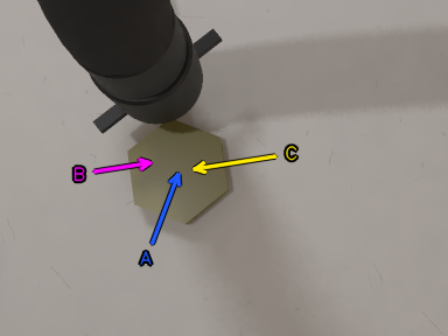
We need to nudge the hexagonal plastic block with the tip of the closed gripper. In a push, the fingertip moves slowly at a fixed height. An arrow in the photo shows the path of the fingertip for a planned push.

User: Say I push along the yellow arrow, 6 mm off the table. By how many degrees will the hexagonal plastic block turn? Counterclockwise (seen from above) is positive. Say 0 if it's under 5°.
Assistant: 0

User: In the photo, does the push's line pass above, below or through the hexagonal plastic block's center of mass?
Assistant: Through it

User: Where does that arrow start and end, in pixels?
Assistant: From (274, 156) to (195, 169)
